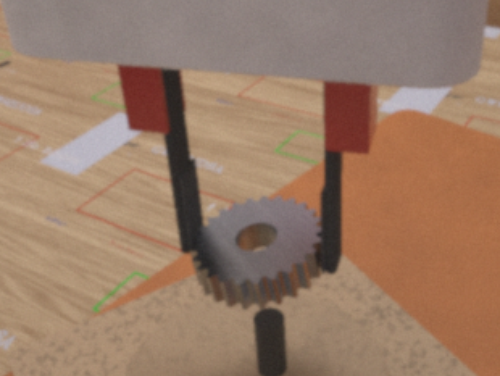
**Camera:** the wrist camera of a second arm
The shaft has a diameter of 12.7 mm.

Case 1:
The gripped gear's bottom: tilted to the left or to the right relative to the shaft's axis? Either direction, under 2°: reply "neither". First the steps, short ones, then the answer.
Bottom at (262, 260)
10 mm back along its center line: (257, 240)
If it were straight, that would be at (261, 240)
The difference has a component of 3.7 px to the left
At about 2.68 px/mm, that's 3.7 / 2.68 = 1.4 mm
Its upper end leans asin(1.4 / 10) = 8° that way, so its bottom points to the right
Answer: right
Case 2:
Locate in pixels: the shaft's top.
(268, 318)
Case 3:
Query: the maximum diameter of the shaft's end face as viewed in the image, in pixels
31 px
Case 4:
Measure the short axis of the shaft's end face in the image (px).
23 px
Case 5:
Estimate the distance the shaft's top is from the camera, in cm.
29.1 cm
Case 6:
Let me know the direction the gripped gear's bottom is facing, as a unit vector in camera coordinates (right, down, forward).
[0.17, 0.83, 0.53]
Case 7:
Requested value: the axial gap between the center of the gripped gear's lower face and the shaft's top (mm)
30.0 mm
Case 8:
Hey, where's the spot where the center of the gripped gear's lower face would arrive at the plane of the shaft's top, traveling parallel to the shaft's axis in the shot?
(266, 318)
